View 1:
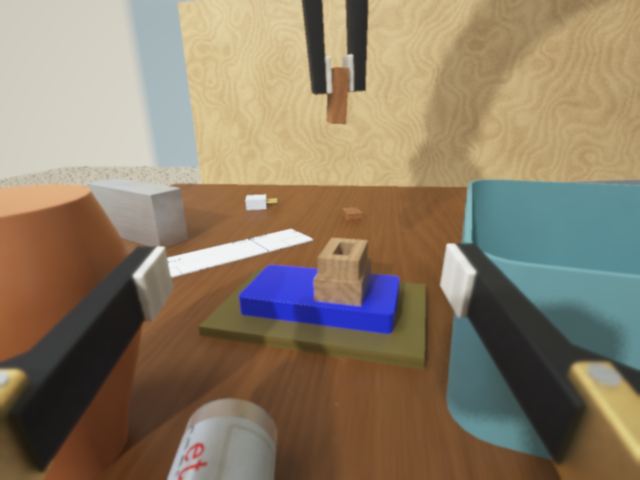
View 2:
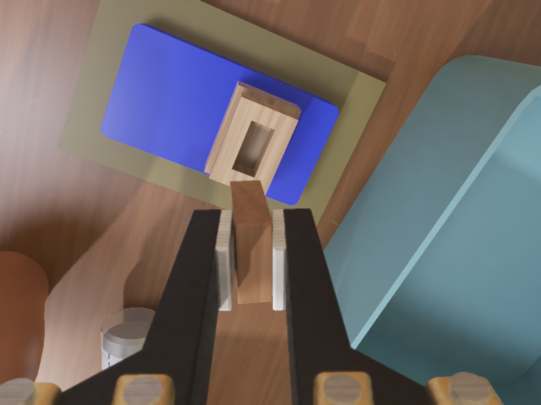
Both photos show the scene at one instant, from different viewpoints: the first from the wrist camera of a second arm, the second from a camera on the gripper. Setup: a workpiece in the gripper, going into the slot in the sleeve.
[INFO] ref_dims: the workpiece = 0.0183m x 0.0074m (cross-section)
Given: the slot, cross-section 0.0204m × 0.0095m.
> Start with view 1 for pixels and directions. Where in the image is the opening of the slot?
(344, 248)

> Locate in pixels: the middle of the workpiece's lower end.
(335, 122)

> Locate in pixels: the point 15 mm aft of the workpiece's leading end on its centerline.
(337, 92)

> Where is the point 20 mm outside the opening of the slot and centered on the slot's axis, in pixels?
(344, 215)

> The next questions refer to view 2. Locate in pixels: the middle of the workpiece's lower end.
(245, 214)

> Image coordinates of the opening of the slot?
(253, 149)

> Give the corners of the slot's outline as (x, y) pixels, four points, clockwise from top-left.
(251, 120), (275, 129), (254, 177), (231, 169)

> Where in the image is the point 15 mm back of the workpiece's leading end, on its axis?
(250, 241)

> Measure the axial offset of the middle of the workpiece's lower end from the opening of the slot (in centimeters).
7.00

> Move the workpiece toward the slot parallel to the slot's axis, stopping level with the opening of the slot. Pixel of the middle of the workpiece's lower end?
(242, 145)

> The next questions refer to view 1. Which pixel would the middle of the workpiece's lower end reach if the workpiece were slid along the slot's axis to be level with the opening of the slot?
(336, 247)

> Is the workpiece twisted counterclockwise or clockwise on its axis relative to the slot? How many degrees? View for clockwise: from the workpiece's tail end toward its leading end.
23° counterclockwise

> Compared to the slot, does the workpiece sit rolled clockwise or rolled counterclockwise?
Counterclockwise

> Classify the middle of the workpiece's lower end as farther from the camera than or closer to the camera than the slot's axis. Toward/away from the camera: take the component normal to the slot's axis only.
Farther

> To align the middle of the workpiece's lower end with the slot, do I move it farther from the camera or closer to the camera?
Closer

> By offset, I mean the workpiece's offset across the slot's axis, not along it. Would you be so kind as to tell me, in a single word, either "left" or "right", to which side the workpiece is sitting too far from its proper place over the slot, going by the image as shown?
left

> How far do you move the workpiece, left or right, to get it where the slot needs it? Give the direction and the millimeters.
4.2 mm right
